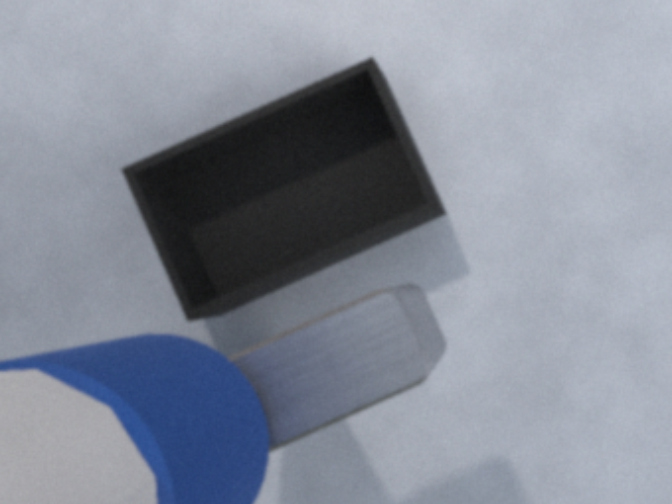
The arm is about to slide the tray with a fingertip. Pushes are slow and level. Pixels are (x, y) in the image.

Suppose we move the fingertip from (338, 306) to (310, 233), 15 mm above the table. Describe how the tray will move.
It slides along with almost no turn.
